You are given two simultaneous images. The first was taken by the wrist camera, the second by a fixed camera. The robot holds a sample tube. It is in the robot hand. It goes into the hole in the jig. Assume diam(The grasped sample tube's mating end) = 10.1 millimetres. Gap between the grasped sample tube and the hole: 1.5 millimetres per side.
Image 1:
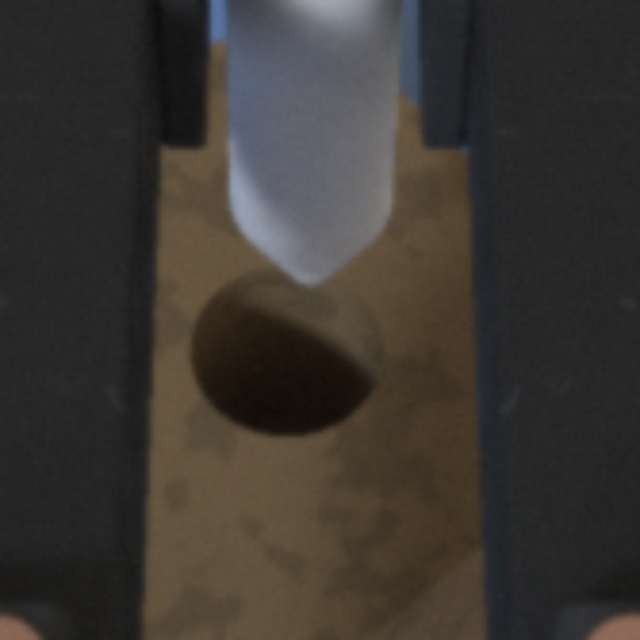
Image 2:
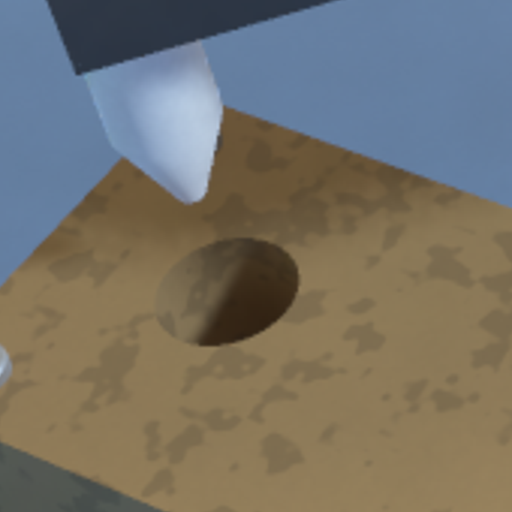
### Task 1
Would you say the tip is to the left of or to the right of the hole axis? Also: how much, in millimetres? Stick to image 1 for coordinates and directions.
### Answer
1.5 mm right
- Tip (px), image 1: (310, 268)
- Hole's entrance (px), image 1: (286, 349)
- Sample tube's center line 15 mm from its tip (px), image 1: (311, 143)
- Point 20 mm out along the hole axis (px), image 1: (289, 195)
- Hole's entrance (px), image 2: (226, 291)
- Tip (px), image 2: (191, 192)
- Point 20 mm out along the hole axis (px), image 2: (168, 130)
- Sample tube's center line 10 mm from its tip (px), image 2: (161, 110)
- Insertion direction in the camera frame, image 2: [0.15, 0.67, 0.72]
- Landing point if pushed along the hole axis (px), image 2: (223, 280)
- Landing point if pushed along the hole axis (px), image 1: (308, 350)
